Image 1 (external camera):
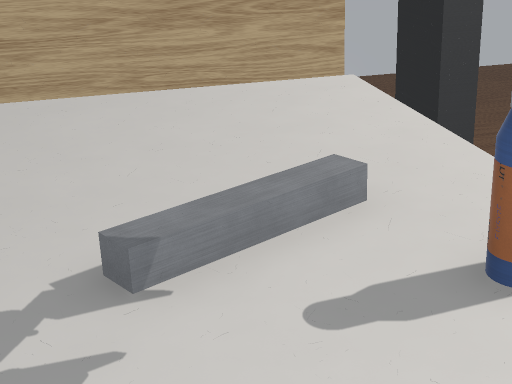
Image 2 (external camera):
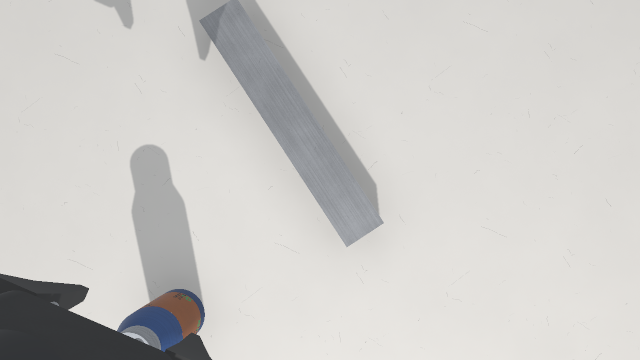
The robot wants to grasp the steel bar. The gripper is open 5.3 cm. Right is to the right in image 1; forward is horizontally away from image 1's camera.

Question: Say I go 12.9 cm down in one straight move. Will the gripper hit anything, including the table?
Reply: No
